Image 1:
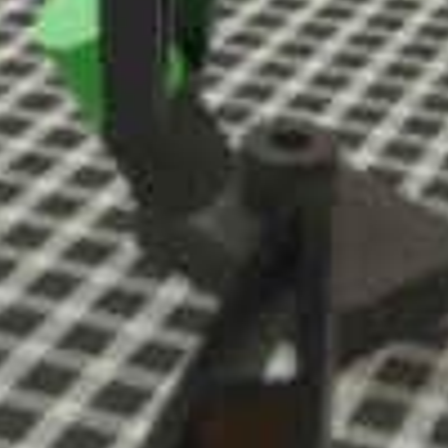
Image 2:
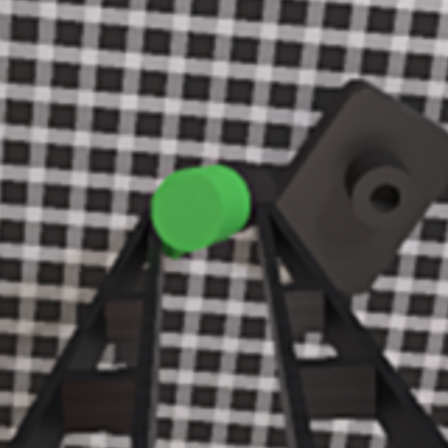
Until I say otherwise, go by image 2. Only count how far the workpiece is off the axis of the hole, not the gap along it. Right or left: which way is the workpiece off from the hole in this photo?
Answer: It's off to the left.
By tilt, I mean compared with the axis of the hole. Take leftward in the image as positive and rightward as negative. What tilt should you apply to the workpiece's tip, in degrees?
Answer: 15°
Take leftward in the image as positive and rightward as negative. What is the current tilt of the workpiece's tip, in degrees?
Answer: -15°
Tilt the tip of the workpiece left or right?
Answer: Left
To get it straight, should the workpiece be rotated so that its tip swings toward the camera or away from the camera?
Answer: Toward the camera
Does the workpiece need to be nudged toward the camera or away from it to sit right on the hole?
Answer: Away from it
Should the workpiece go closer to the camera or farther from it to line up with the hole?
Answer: Farther
